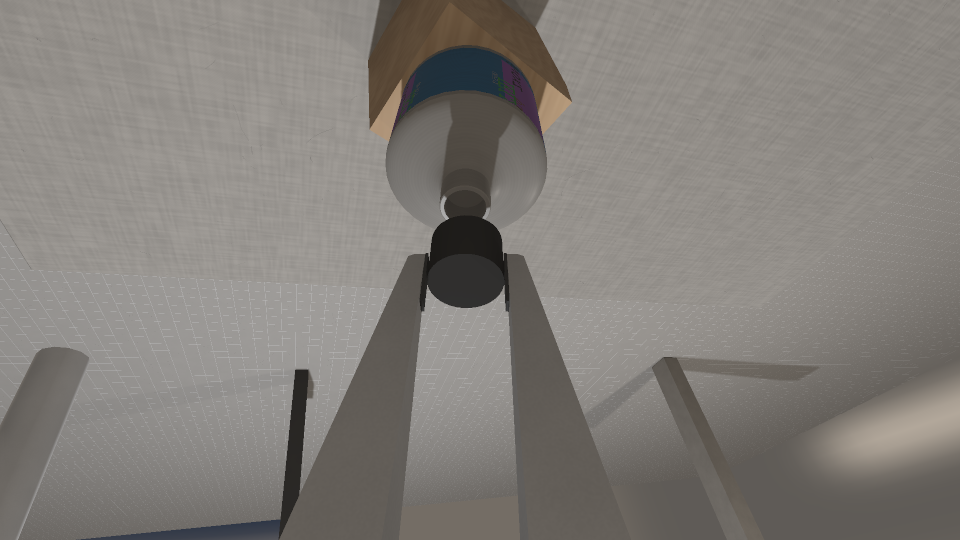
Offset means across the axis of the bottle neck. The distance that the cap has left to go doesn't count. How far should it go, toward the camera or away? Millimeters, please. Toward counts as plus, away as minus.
+4.1 mm
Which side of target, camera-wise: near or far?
Far.
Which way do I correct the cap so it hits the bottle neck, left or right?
left
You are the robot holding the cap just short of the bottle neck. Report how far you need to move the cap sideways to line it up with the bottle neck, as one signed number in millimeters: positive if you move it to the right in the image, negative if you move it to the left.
-1.1 mm
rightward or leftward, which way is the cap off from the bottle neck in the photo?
rightward
